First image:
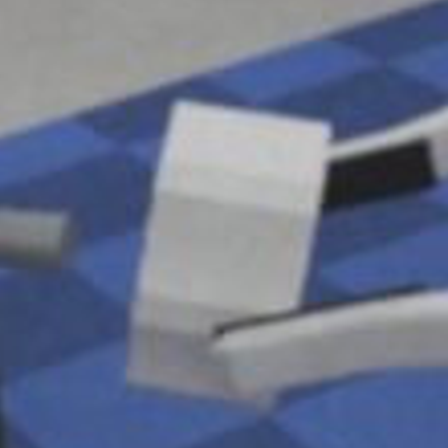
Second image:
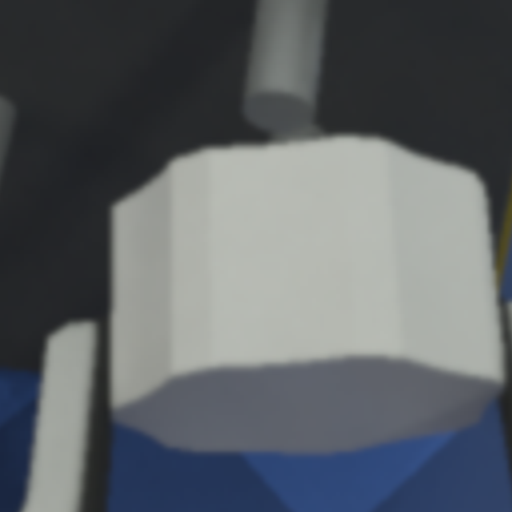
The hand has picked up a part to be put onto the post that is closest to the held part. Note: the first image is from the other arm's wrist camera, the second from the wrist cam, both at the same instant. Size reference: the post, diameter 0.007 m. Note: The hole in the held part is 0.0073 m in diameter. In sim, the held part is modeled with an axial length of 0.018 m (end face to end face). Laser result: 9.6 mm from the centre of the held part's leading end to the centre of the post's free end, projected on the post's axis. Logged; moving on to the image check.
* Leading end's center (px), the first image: (151,247)
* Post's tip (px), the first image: (68,243)
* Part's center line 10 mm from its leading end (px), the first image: (232,260)
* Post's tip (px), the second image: (278,111)
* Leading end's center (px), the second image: (300,209)
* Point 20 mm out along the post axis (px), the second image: (254,302)
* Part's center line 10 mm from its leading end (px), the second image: (305,316)
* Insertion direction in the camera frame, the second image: [0.09, -0.75, 0.66]
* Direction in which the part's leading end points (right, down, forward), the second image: [-0.05, -0.86, 0.52]
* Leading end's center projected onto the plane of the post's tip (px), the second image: (309,122)
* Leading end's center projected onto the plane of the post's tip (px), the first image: (76,242)
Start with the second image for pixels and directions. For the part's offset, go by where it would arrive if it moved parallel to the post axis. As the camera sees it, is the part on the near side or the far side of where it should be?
the far side
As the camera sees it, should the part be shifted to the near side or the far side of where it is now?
the near side
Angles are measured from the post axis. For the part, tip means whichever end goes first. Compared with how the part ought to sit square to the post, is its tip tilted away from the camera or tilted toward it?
Toward it
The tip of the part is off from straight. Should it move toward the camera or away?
away
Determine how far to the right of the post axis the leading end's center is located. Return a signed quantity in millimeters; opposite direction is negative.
3.1
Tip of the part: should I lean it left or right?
Right.
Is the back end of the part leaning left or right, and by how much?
Right, 9°
